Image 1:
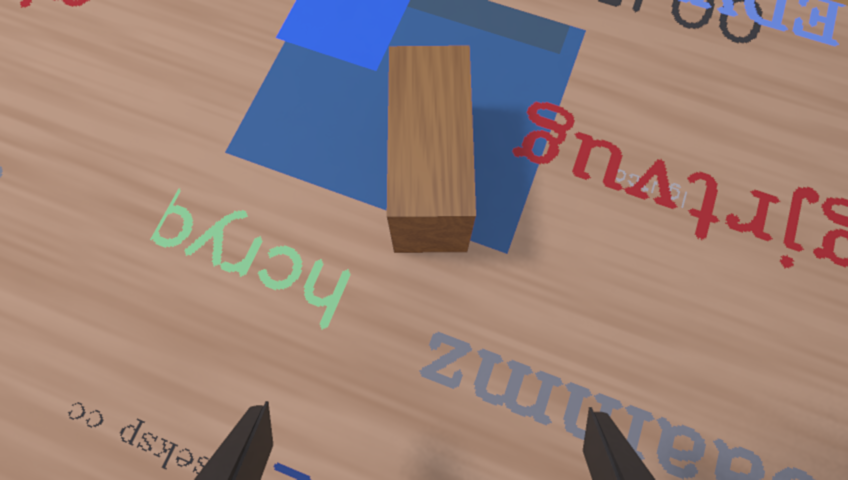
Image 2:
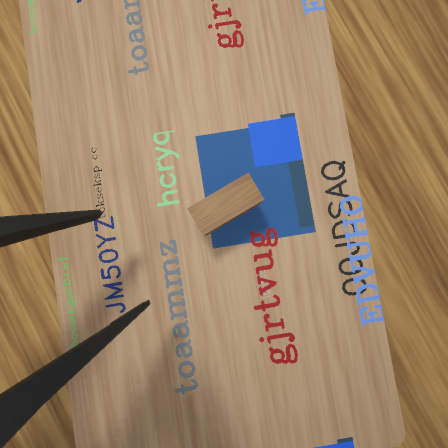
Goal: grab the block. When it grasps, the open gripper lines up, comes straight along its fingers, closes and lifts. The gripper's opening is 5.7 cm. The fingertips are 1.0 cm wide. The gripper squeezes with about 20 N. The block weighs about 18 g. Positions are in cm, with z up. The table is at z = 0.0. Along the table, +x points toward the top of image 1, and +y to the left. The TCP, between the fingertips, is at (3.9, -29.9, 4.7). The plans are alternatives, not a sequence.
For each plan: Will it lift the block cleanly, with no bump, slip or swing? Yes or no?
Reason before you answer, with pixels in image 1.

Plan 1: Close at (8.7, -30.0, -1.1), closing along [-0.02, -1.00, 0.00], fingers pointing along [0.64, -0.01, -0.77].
Open fingertips: (337, 256) and (523, 259)
Their height above the table: -1.1 cm
Way in: a finger hits the table at (532, 301).
Answer: No

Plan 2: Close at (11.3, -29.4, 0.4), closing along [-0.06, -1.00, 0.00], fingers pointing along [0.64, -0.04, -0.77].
Open fingertips: (313, 153) and (506, 163)
Their height above the table: 0.4 cm
Way in: clear.
The fingers overlap it by 3.8 cm from their tips.
Width at the pads: 2.0 cm
Once gripped, the pads press on it head-on.
Weight: about 18 g
Center of mass: (430, 154)
The pads can hold that.
Answer: Yes

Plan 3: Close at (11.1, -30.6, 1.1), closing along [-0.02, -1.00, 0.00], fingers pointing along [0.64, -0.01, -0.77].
Open fingertips: (352, 155) and (556, 157)
Their height above the table: 1.1 cm
Way in: clear.
The fingers overlap it by 2.9 cm from their tips.
Width at the pads: 2.1 cm
Once gripped, the pads press on it head-on.
Weight: about 18 g
Center of mass: (430, 154)
The pads can hold that.
Answer: Yes

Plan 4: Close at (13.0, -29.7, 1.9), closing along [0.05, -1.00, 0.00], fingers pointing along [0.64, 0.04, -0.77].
Open fingertips: (318, 86) and (524, 75)
Their height above the table: 1.9 cm
Way in: clear.
The fingers overlap it by 1.8 cm from their tips.
Width at the pads: 2.0 cm
Once gripped, the pads press on it head-on.
Weight: about 18 g
Center of mass: (430, 154)
The pads can hold that.
Answer: Yes

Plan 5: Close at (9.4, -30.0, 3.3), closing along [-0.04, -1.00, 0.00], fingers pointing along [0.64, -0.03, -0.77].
Open fingertips: (310, 172) and (553, 181)
Their height above the table: 3.3 cm
Way in: clear.
The fingers overlap it by 0.1 cm from their tips.
They meet a corner or a slope.
That's too steep for friction to hold.
Answer: No

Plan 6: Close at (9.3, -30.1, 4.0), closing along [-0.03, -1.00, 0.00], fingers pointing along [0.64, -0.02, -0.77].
Open fingertips: (306, 168) and (563, 176)
Their height above the table: 4.0 cm
Way in: clear.
Between the pads: nothing. They close 0.8 cm short of it.
Answer: No
